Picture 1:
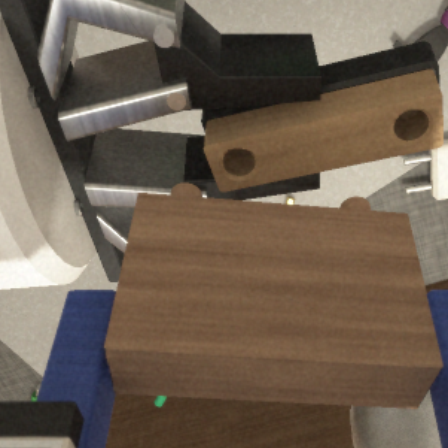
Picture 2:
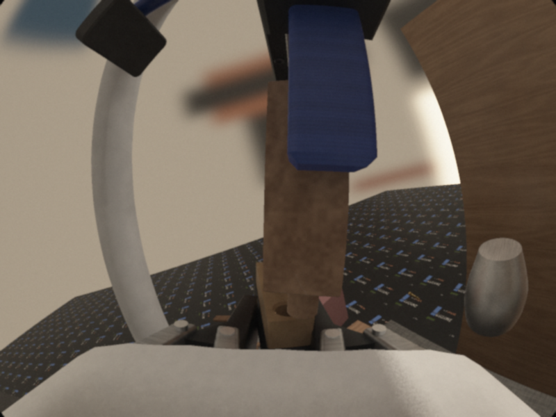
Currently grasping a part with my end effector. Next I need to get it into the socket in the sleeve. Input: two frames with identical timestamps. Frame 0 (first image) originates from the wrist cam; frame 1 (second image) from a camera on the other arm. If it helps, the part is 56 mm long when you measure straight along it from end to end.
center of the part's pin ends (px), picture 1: (271, 200)
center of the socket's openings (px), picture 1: (322, 146)
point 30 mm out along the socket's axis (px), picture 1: (331, 226)
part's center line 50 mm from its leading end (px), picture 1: (273, 356)
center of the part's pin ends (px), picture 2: (306, 281)
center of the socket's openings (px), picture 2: (277, 283)
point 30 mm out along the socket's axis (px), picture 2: (279, 214)
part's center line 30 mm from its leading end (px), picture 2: (311, 199)
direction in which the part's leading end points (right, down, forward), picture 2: [-0.02, 1.00, 0.06]
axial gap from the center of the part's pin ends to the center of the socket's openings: 7 mm
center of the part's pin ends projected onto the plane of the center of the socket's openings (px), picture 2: (305, 297)
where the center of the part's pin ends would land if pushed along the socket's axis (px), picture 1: (271, 184)
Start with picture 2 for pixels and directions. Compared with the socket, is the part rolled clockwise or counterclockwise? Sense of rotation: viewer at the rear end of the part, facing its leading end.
clockwise
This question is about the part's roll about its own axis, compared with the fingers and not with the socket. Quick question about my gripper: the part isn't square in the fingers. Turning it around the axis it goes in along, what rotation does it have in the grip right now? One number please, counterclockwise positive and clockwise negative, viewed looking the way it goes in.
-6°
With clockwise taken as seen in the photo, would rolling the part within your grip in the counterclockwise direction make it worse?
No
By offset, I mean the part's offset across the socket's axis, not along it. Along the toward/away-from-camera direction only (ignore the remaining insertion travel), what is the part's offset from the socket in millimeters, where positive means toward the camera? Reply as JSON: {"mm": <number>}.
{"mm": 13}
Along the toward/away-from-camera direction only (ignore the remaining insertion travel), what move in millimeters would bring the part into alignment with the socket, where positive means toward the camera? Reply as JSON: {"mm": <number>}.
{"mm": -13}
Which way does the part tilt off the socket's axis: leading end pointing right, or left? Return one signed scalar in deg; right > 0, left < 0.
0
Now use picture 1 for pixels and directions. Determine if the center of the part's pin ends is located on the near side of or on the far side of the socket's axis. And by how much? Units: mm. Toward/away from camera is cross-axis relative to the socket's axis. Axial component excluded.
far side, 11 mm
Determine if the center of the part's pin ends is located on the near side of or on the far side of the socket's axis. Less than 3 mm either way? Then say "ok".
far side
